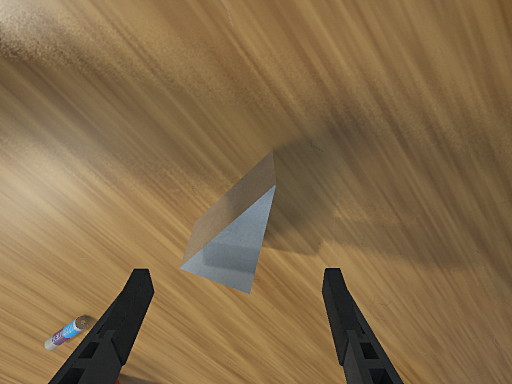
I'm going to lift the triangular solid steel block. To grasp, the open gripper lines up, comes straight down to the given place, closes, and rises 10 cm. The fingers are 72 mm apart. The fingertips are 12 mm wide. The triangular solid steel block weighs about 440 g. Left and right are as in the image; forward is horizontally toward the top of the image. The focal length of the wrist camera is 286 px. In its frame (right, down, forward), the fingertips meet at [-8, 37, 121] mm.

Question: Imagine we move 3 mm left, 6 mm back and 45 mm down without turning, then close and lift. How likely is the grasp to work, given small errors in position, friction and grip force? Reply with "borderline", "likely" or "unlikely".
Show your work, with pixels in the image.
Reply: Open fingertips: [174, 229] and [301, 228]
Their height above the table: 20 mm
Way in: clear.
The fingers overlap it by 22 mm from their tips.
Width at the pads: 34 mm
Once gripped, the pads press on it about 15° from head-on.
Weight: about 440 g
Center of mass: [236, 228], 5 mm horizontally from the middle of where it's gripped
The pads can hold that.
Answer: likely

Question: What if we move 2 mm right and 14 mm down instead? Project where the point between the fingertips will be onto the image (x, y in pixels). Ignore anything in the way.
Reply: [244, 258]

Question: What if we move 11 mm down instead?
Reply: [238, 261]

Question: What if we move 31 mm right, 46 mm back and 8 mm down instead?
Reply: [300, 333]

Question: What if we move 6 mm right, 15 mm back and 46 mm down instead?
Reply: [253, 240]
